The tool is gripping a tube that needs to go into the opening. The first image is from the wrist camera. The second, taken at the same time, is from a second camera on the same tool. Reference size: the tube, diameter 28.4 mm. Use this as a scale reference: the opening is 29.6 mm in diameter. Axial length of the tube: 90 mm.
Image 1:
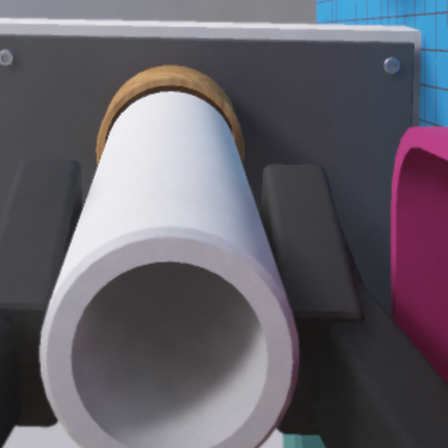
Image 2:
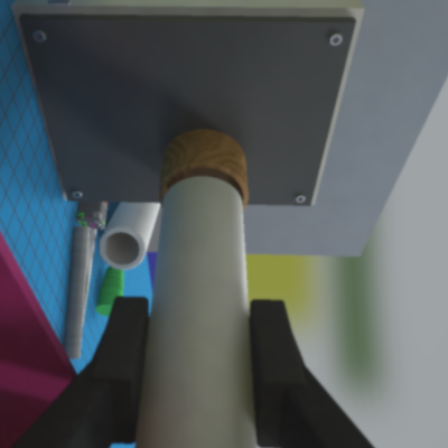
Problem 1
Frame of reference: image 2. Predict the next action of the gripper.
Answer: It's lined up and straight, so guide it straight in.
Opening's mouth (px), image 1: (170, 151)
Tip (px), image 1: (170, 157)
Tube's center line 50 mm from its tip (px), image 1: (170, 234)
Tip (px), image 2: (202, 206)
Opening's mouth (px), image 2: (203, 198)
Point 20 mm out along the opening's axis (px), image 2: (202, 239)
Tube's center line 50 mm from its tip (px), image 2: (198, 331)
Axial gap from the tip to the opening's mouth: 4.2 mm
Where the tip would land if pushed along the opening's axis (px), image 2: (202, 198)
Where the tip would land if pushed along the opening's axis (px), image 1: (170, 152)
